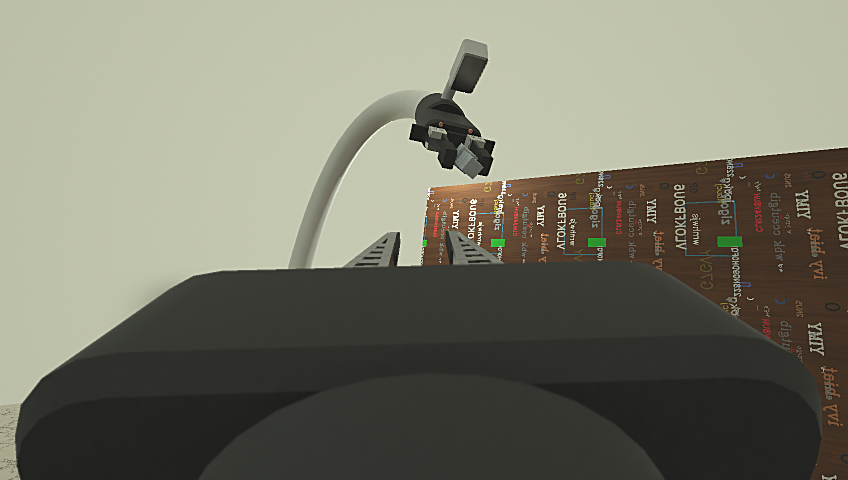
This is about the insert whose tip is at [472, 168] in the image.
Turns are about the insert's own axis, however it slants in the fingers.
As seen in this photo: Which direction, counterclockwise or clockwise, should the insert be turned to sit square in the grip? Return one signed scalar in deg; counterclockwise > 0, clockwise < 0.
+27
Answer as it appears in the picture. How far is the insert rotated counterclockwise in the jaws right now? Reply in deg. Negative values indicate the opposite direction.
-27
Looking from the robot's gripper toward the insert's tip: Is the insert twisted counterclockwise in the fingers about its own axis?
Yes
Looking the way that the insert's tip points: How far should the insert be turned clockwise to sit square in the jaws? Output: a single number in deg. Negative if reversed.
+27
